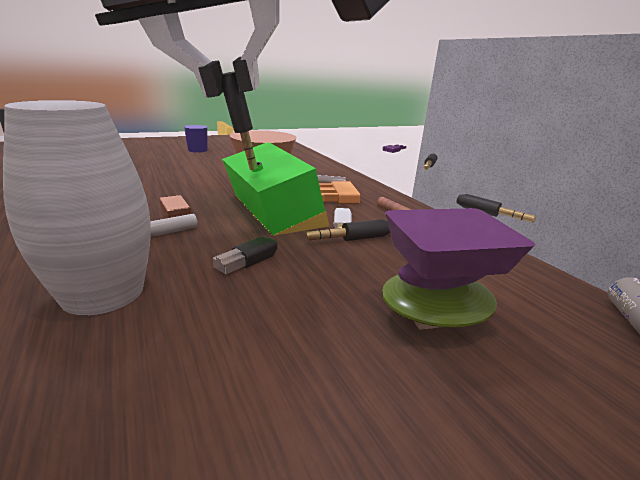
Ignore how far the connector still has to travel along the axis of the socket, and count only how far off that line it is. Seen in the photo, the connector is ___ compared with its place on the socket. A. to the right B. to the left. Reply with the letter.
B

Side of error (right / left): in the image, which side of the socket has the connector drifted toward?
Left

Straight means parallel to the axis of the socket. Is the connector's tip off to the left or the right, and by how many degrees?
The left, 3°

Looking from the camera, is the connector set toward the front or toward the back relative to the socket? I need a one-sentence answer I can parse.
It is set toward the front.

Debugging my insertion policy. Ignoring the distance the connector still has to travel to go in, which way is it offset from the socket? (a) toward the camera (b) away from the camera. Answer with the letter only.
a
